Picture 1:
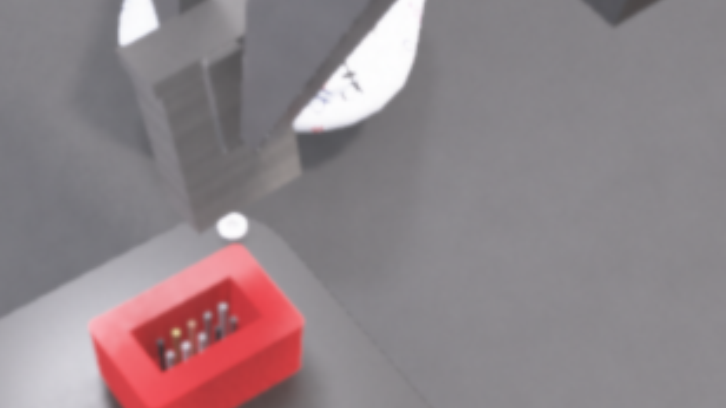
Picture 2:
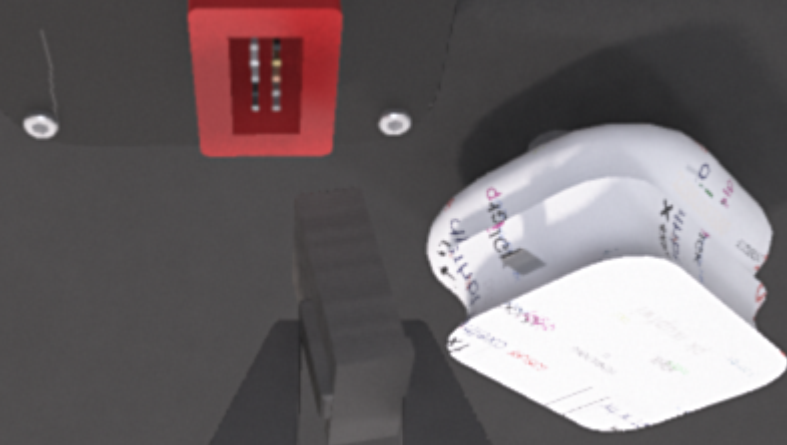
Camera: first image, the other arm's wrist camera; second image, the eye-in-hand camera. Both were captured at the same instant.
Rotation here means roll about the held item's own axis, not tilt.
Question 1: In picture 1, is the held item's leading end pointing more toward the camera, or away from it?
Away
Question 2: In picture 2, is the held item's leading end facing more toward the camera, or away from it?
Away
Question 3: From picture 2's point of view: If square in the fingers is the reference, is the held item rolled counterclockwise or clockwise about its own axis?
Clockwise
